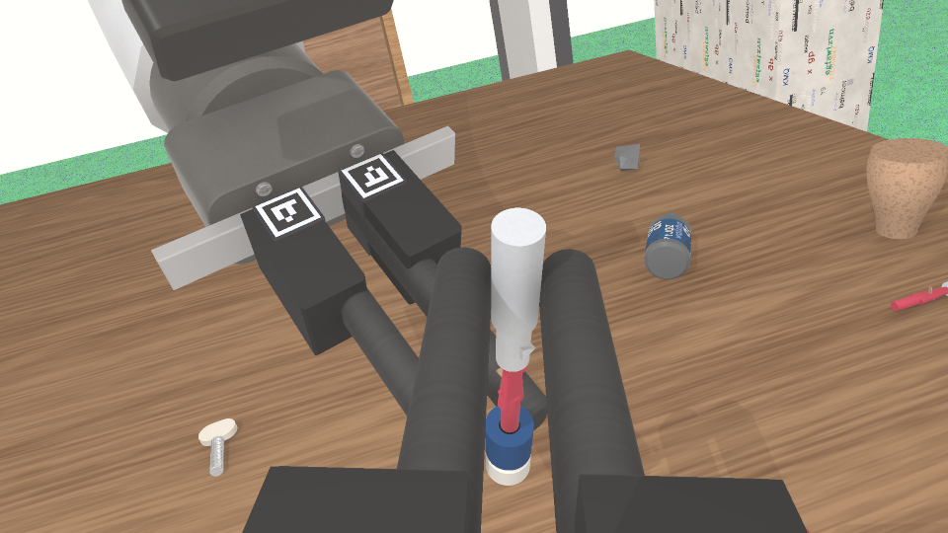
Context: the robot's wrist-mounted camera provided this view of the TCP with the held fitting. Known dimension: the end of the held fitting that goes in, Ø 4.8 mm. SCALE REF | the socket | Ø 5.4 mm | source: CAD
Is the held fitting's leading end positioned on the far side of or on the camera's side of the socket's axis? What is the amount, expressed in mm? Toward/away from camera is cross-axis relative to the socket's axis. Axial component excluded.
0 mm
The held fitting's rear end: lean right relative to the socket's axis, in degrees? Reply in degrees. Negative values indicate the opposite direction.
0
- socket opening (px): [509, 424]
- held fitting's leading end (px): [509, 424]
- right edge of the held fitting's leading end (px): [518, 424]
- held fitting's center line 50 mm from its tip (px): [515, 299]
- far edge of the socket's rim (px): [509, 415]
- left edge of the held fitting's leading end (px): [500, 423]
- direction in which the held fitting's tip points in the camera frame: [0.00, 0.68, 0.74]
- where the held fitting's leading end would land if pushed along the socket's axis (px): [509, 424]
